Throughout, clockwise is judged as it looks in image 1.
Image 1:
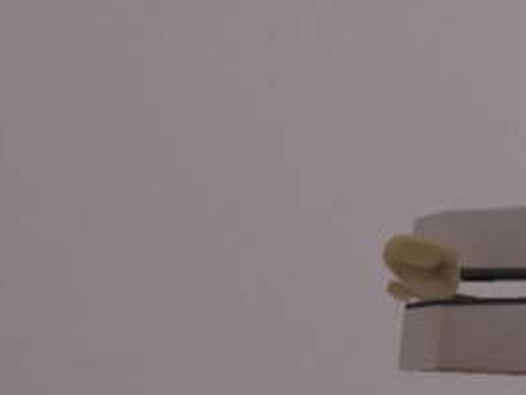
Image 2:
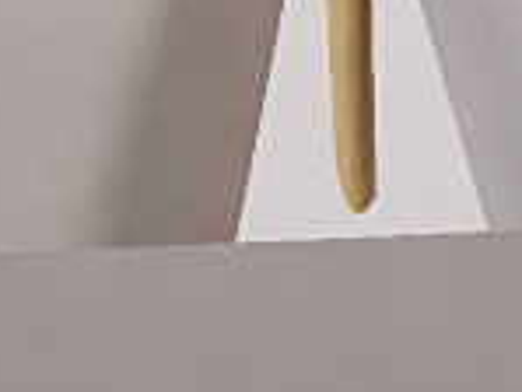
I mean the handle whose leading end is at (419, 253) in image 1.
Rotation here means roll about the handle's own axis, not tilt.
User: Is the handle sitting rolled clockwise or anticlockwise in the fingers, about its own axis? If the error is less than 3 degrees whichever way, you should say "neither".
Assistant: Clockwise
